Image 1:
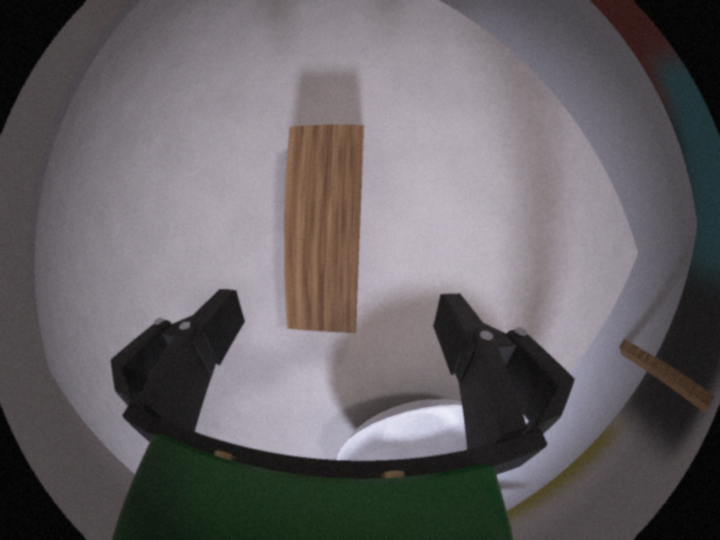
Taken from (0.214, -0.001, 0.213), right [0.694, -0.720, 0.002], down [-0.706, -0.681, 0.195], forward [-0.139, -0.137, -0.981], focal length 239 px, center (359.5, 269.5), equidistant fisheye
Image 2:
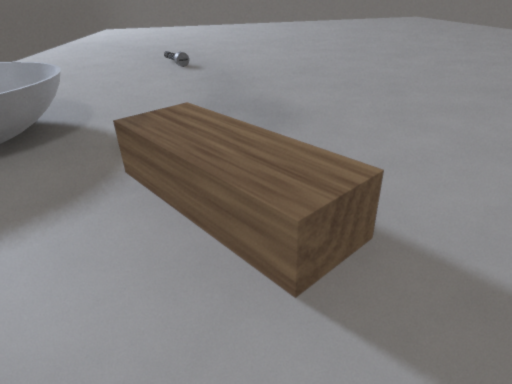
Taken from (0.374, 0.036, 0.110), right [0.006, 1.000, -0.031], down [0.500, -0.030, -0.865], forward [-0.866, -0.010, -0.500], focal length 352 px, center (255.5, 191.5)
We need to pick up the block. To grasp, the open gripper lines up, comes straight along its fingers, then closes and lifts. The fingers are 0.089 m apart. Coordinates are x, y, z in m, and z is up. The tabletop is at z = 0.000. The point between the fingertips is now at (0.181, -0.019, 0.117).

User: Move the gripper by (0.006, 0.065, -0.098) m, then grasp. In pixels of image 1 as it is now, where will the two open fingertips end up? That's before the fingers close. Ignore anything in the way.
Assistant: (247, 210) and (349, 207)

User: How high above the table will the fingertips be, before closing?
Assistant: 0.019 m

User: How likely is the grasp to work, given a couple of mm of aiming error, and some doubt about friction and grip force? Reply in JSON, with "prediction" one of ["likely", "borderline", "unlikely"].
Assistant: {"prediction": "unlikely"}
